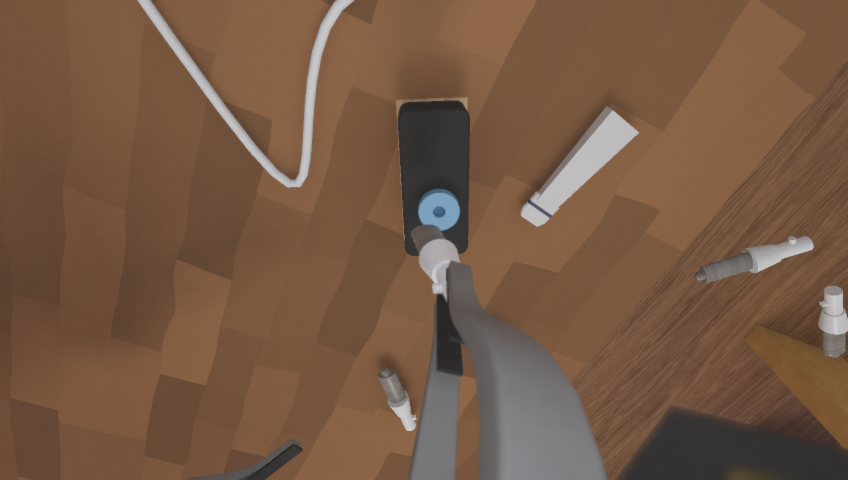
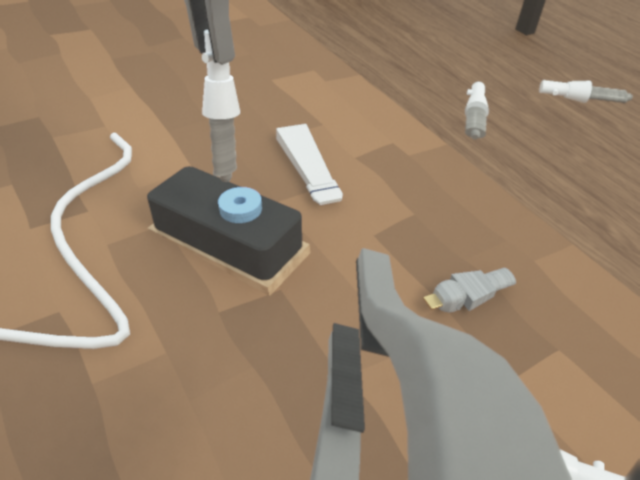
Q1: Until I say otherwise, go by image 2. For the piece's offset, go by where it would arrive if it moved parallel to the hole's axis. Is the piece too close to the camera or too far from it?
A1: Too close
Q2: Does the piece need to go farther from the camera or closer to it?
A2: Farther from the camera, by 6 mm.
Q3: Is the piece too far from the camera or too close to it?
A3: Too close to the camera, by 6 mm.
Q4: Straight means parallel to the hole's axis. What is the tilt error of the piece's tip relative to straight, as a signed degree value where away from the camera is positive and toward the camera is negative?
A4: -9.4°
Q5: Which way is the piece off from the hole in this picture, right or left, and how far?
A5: Left, 5 mm
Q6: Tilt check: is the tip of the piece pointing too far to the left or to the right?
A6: left
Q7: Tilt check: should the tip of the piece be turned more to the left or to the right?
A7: right
